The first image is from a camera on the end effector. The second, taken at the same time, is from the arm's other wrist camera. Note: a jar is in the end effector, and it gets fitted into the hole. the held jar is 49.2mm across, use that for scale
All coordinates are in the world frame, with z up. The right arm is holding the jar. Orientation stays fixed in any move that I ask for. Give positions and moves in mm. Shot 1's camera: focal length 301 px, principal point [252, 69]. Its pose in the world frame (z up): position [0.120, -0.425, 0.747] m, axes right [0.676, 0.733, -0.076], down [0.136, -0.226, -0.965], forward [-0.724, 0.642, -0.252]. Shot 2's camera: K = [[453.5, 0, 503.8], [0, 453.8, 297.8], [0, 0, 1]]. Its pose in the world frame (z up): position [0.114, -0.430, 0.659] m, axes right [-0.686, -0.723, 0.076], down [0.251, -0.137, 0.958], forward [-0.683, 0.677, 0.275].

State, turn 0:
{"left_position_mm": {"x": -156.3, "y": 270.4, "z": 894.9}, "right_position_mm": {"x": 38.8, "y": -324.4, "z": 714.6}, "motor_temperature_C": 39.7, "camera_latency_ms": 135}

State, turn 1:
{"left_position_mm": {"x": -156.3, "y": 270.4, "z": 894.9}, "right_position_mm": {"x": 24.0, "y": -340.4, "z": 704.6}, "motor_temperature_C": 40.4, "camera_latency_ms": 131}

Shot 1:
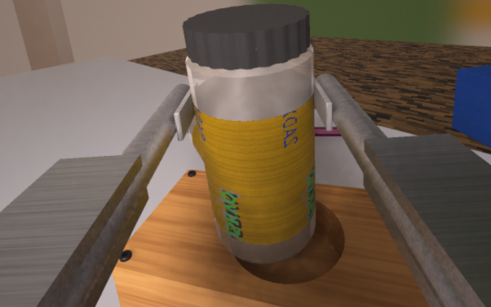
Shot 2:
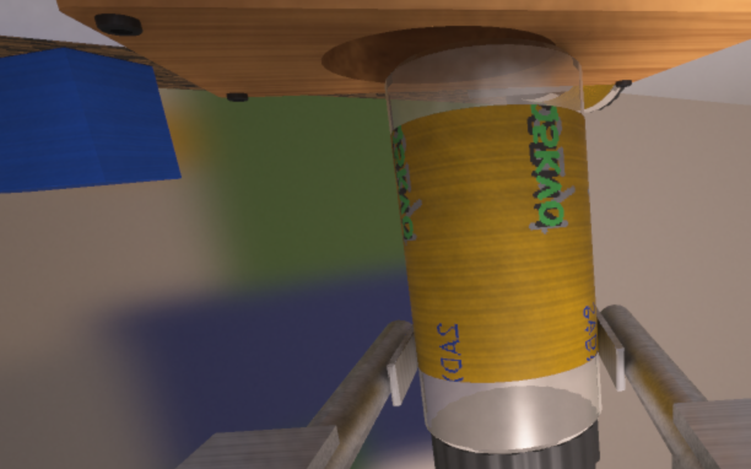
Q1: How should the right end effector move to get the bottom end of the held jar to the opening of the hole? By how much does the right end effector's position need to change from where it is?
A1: {"x": 10.2, "y": 3.3, "z": -3.1}
